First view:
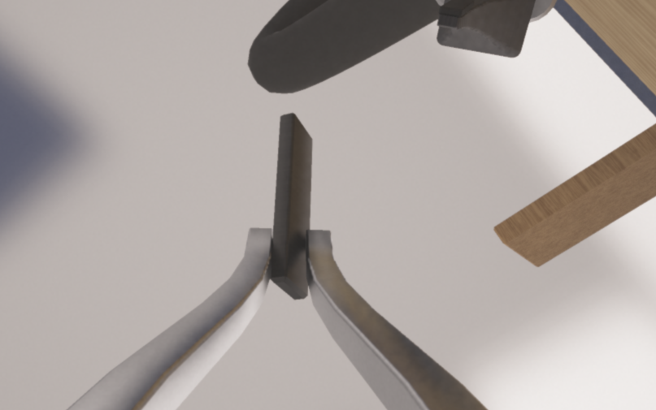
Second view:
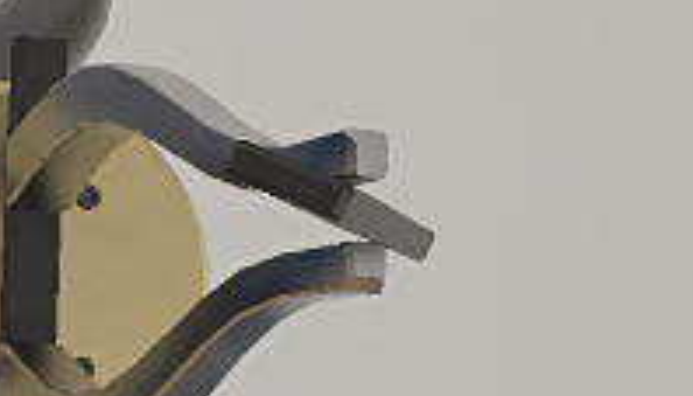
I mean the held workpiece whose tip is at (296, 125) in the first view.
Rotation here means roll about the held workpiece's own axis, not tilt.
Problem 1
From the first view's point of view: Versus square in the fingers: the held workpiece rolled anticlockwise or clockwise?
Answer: anticlockwise

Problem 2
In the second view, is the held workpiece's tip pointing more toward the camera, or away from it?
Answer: toward

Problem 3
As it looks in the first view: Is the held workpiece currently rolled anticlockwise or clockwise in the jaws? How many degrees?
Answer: anticlockwise, 24°

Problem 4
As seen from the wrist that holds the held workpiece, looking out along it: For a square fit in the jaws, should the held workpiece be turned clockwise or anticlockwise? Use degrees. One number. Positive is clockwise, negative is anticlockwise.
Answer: 24
